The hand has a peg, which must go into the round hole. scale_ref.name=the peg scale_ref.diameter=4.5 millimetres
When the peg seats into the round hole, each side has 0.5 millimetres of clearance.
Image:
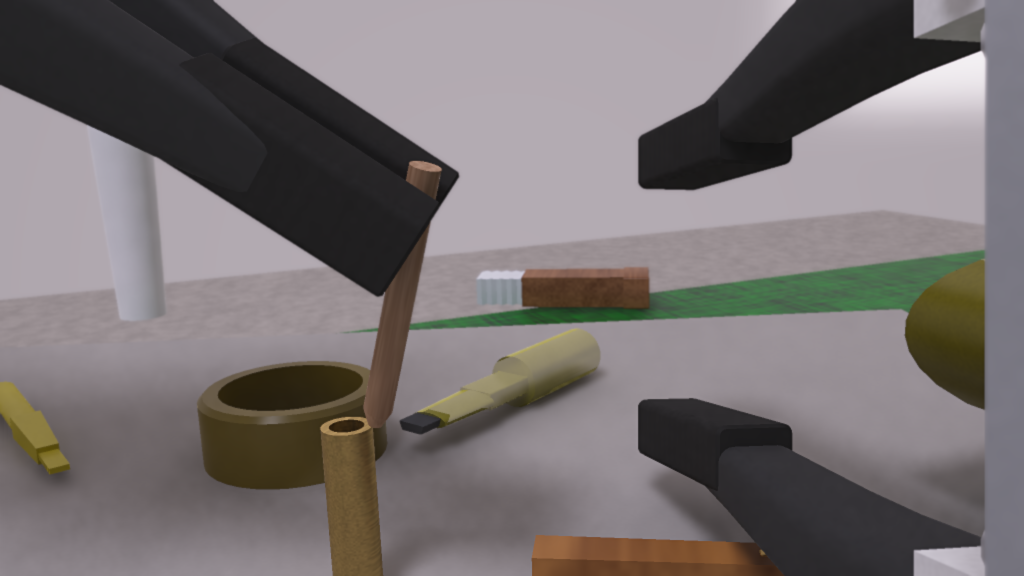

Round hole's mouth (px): (346, 425)
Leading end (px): (375, 424)
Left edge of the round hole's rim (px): (328, 427)
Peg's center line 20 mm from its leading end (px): (398, 306)
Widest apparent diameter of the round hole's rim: 36 px
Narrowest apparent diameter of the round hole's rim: 12 px
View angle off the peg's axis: 58.8°
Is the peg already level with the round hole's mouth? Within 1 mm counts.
Yes
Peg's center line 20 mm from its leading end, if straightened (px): (366, 296)
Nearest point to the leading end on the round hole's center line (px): (346, 423)
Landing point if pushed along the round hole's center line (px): (375, 426)
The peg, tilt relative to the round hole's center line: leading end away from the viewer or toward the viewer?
Away
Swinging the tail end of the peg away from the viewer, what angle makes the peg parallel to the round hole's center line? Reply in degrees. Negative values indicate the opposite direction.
11.7
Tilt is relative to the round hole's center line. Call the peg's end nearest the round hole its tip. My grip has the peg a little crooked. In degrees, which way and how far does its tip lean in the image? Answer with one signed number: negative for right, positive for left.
12.7°
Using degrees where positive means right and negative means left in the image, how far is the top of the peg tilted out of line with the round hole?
12.7°
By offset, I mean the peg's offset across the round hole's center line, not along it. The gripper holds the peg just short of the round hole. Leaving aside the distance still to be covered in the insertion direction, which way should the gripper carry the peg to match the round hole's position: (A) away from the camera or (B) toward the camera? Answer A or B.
A
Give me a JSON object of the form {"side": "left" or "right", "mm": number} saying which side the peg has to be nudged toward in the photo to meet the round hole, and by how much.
{"side": "left", "mm": 4.3}
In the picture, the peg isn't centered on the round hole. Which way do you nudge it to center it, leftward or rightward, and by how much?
Leftward, 4.3 mm
